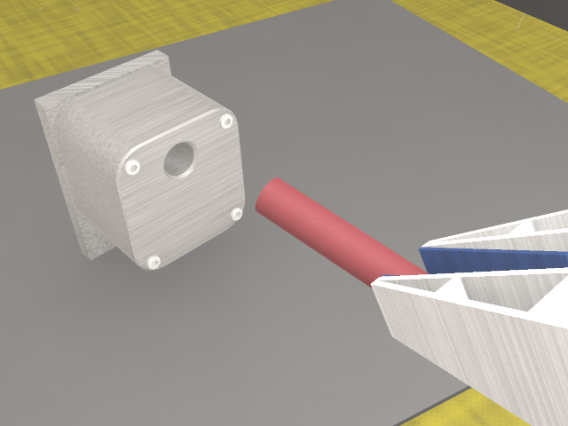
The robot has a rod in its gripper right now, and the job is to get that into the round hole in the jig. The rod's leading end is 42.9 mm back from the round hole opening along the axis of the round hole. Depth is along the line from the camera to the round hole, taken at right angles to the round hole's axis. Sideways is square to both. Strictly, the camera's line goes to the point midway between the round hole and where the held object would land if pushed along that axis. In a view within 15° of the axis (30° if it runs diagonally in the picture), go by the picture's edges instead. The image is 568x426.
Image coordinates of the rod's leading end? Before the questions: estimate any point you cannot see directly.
(267, 194)
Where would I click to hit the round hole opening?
(181, 160)
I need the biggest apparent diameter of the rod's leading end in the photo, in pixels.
40
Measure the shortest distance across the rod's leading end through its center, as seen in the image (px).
14
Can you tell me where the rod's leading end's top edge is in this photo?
(279, 178)
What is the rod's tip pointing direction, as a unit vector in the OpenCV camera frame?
[-0.79, -0.52, 0.33]
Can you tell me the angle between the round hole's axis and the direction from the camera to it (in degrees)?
44.5
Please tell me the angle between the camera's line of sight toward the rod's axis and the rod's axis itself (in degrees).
69.1
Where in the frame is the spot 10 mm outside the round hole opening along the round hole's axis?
(200, 174)
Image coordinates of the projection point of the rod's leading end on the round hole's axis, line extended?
(272, 224)
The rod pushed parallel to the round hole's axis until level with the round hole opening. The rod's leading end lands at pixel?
(174, 132)
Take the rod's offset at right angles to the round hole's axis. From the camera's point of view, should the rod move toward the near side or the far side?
Toward the far side.
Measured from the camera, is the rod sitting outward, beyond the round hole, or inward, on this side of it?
Inward
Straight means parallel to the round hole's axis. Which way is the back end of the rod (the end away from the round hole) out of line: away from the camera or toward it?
Away from the camera
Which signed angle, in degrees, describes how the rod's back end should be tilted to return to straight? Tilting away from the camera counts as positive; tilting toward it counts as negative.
-17.2°
